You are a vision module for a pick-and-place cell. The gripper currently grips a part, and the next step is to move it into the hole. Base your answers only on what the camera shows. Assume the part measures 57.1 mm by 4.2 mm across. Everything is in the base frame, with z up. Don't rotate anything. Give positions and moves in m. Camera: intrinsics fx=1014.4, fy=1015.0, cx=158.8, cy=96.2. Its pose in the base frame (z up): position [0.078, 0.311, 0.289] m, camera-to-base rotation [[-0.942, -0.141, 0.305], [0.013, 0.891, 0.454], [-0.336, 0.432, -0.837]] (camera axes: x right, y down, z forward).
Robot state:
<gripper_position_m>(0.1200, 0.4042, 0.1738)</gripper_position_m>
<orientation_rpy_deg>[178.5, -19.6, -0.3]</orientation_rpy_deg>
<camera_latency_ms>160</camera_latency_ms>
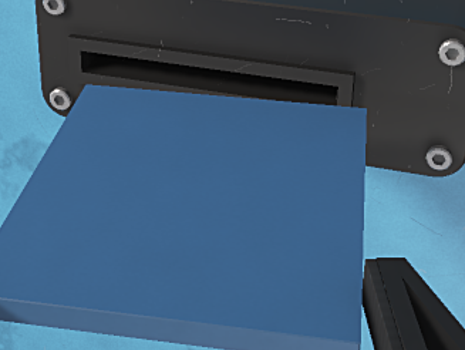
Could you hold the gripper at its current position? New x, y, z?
(0.1200, 0.4042, 0.1738)
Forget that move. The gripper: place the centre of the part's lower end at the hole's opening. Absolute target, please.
(0.1282, 0.4057, 0.1604)
